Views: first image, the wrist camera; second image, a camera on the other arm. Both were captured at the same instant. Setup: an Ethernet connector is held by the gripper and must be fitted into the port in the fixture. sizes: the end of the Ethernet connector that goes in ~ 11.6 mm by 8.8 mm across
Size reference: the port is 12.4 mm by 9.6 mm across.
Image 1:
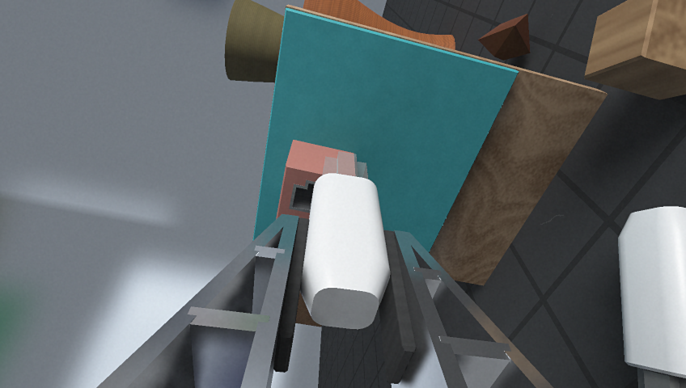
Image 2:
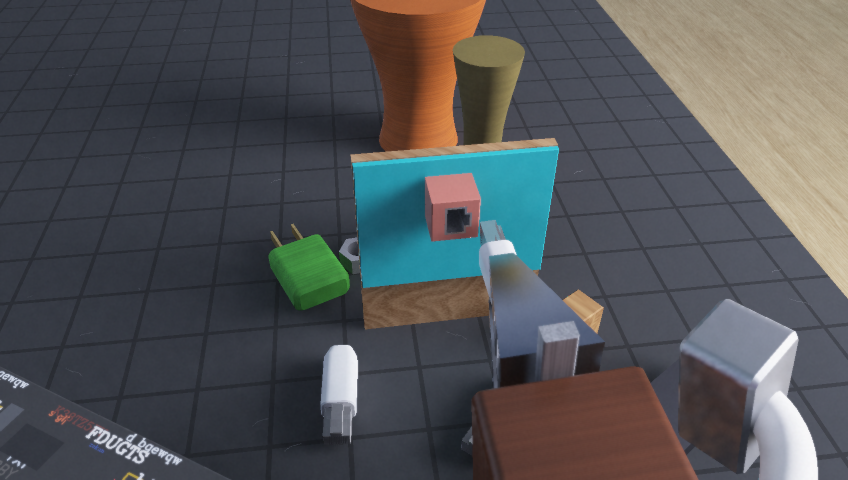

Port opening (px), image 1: [314, 201]
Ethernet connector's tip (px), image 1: [343, 169]
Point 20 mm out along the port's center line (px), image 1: [309, 243]
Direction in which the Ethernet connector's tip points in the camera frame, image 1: [0.00, -0.53, 0.84]
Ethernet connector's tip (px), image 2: [487, 231]
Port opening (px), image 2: [455, 220]
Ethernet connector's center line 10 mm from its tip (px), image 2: [492, 246]
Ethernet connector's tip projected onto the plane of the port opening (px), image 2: [486, 228]
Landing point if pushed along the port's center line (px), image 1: [343, 167]
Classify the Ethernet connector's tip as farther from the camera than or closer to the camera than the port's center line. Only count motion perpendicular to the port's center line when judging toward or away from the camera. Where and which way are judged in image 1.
Closer
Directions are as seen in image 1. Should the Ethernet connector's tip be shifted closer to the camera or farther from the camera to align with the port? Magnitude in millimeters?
Farther, 12 mm
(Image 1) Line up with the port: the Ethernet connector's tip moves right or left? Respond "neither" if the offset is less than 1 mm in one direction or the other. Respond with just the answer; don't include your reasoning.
Left
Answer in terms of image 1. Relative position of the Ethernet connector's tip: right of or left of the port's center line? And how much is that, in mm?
Right, 8 mm
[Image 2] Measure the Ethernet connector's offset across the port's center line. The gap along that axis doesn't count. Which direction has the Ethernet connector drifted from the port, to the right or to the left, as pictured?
It has drifted to the right.
